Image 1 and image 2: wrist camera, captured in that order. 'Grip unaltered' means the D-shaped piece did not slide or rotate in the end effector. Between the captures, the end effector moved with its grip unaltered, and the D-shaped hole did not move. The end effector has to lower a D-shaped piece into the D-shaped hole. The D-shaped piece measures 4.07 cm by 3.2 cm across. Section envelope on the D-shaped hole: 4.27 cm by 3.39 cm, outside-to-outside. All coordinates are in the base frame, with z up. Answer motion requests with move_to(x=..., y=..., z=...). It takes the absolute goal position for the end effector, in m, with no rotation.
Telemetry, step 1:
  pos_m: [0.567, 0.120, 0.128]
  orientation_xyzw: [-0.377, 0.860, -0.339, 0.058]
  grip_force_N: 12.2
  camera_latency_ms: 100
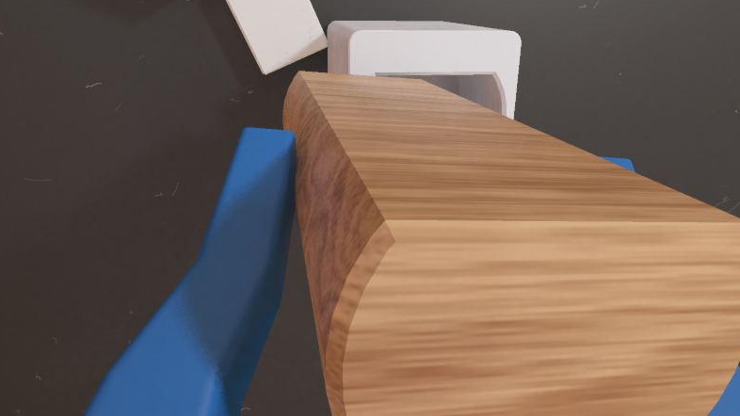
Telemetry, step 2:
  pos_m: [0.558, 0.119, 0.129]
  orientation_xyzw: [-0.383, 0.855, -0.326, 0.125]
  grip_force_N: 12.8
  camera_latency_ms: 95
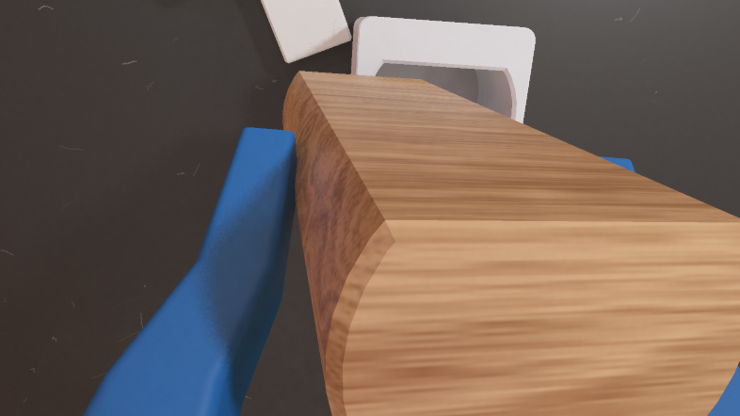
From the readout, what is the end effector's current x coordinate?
0.558 m
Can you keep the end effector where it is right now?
move_to(x=0.558, y=0.119, z=0.129)
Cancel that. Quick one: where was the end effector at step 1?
[0.567, 0.120, 0.128]
